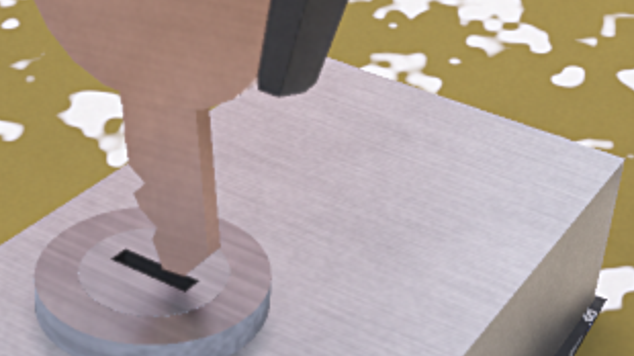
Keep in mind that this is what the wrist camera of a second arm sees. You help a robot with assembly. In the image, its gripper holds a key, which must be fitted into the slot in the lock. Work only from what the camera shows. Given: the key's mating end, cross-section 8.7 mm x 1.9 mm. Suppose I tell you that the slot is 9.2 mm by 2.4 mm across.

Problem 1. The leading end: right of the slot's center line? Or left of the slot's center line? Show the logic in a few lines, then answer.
Leading end at (180, 267), slot at (154, 270)
Gap along the axis ≈ 2.2 mm
Pushed straight in, it lands at (179, 285)
Its miss has a component of 25.1 px right
Scale that way ≈ 10.36 px/mm
Offset = 25.1 / 10.36 = 2.4 mm
Final answer: Right
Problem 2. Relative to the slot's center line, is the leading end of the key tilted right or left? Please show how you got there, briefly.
Leading end at (180, 267)
20 mm back along its center line: (161, 77)
If it were straight, that would be at (185, 84)
The difference has a component of 23.9 px left
At about 11.33 px/mm, that's 23.9 / 11.33 = 2.1 mm
Its back end leans asin(2.1 / 20) = 6° that way, so its leading end points right
Final answer: Right
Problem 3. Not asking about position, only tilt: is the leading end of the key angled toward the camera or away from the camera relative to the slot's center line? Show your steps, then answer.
If it were straight, the key would be seen about 54° from end-on
It's seen about 58° from end-on
Its back end leans 58 - 54 = 4° away from the camera, so its leading end points toward the camera
Final answer: Toward
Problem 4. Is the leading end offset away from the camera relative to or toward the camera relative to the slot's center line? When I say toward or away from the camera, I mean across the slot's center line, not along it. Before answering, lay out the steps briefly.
Leading end at (180, 267), slot at (154, 270)
Gap along the axis ≈ 2.2 mm
Pushed straight in, it lands at (179, 285)
Its miss has a component of 15.6 px toward the camera
Scale that way ≈ 6.09 px/mm
Offset = 15.6 / 6.09 = 2.6 mm
Final answer: Toward
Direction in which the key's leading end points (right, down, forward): [0.01, 0.90, 0.43]
